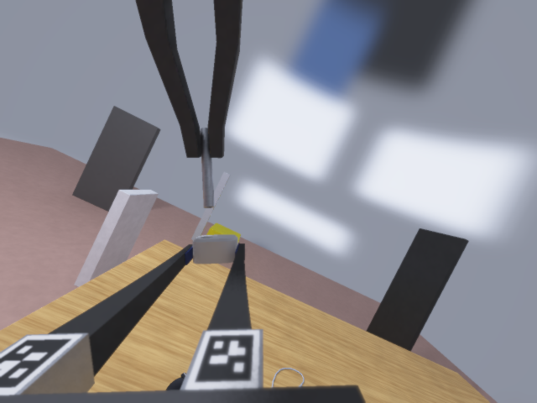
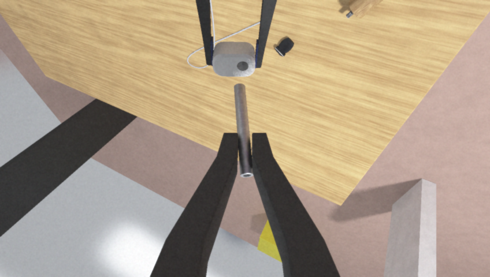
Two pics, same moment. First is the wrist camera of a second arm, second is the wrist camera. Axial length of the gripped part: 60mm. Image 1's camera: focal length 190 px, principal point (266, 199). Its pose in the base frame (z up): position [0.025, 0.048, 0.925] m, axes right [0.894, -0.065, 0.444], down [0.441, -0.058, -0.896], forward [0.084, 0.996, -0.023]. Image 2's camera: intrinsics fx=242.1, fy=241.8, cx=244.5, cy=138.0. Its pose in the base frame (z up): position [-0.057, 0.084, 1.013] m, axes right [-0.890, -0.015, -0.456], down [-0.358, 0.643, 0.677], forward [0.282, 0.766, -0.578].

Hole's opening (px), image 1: (206, 237)
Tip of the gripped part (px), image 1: (209, 207)
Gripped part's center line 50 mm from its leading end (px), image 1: (205, 142)
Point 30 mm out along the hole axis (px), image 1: (206, 194)
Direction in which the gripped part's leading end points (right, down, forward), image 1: [0.11, 0.98, -0.19]
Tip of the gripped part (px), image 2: (239, 86)
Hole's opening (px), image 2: (242, 66)
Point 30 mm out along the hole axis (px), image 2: (242, 96)
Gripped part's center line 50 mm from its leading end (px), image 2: (245, 158)
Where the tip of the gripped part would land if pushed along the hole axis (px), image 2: (239, 66)
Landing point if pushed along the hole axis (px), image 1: (209, 236)
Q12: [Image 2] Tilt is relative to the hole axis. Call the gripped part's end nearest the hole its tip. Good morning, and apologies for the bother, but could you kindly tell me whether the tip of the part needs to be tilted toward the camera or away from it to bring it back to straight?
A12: Away
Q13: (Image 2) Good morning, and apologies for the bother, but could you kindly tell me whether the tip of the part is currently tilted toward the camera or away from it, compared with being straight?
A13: Toward
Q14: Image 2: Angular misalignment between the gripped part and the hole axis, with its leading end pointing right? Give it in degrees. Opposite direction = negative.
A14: -5
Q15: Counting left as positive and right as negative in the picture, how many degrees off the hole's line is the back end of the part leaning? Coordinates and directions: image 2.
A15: -5°
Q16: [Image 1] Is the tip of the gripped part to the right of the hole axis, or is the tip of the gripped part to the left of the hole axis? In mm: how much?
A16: Right, 2.0 mm
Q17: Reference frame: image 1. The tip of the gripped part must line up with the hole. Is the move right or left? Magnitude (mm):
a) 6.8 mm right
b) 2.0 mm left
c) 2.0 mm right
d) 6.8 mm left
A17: b
